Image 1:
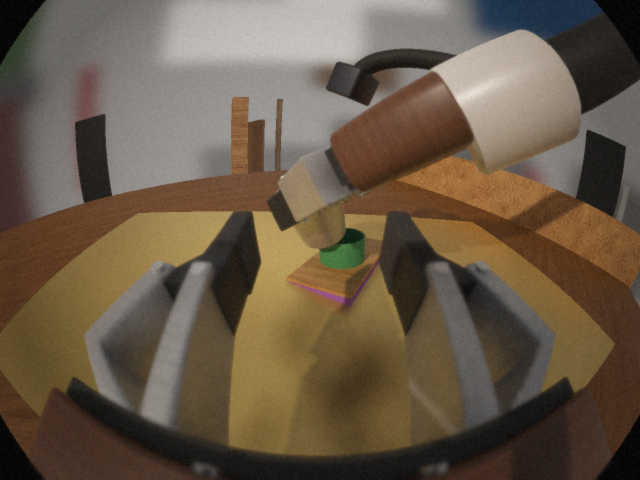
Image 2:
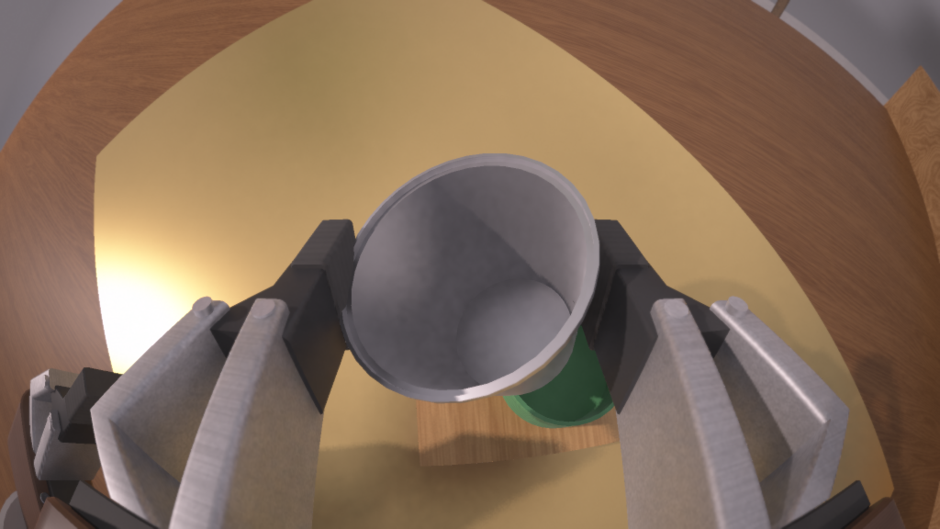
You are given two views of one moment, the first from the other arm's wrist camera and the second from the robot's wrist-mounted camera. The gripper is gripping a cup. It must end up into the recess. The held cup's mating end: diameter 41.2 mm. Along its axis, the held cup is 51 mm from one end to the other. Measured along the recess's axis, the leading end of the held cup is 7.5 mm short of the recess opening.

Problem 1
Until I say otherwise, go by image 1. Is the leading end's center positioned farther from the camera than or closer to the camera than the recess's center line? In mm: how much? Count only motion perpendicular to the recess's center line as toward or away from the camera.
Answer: Closer, 13.7 mm
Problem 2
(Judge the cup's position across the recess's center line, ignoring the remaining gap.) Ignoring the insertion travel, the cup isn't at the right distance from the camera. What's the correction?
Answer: Move it farther from the camera.
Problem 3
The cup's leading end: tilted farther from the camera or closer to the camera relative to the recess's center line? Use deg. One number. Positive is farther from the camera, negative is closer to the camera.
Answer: +16
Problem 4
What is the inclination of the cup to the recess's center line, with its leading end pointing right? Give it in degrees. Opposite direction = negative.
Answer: +13
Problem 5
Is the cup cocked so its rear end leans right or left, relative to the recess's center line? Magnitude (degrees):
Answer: Left, 13 deg
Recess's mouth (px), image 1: (342, 235)
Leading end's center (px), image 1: (324, 233)
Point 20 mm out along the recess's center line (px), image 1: (341, 216)
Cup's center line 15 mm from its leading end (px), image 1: (319, 220)
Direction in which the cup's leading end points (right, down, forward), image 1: [0.28, 0.75, 0.59]
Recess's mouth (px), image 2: (569, 358)
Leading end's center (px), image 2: (512, 333)
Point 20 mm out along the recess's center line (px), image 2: (587, 343)
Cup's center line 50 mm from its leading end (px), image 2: (453, 257)
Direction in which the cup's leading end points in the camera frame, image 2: [0.35, 0.48, 0.80]
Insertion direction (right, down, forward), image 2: [0.00, 0.46, 0.89]
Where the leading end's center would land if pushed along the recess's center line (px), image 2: (510, 339)
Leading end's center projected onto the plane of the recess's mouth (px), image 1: (324, 241)
